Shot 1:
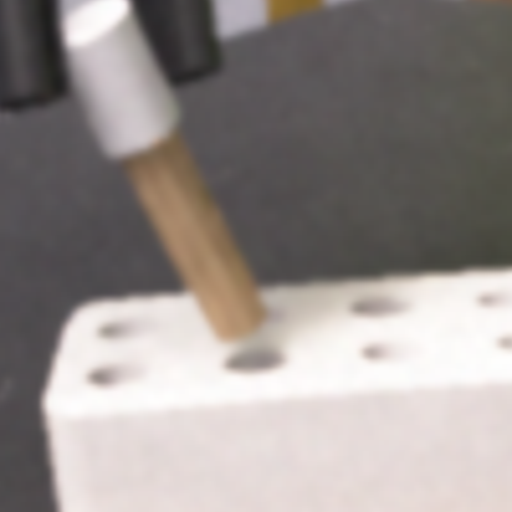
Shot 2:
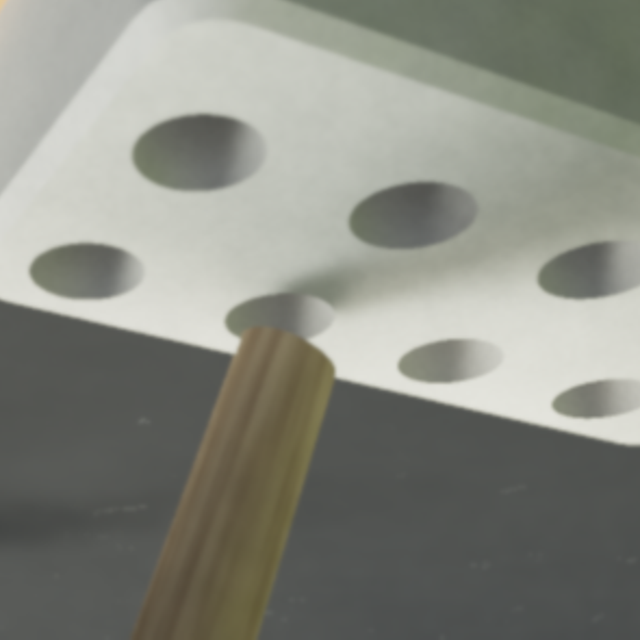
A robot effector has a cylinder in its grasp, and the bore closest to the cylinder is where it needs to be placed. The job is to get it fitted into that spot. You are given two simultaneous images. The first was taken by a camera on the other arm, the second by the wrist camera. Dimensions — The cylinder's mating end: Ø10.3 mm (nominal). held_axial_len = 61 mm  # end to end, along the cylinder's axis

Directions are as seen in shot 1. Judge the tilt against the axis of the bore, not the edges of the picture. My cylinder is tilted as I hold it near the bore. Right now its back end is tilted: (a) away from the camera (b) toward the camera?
b
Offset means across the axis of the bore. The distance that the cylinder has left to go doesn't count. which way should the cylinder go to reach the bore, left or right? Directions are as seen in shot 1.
right
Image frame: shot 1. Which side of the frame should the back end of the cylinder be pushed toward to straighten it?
Right
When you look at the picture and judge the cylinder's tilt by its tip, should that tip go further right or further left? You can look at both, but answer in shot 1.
The tip should go further left.
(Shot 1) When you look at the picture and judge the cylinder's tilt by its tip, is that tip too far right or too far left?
The tip is too far right.
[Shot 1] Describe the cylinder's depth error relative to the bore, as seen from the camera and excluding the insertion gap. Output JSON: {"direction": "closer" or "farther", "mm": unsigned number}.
{"direction": "farther", "mm": 4}
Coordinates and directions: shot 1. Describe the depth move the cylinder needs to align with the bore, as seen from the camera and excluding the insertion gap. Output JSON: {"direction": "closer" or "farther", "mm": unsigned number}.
{"direction": "closer", "mm": 4}
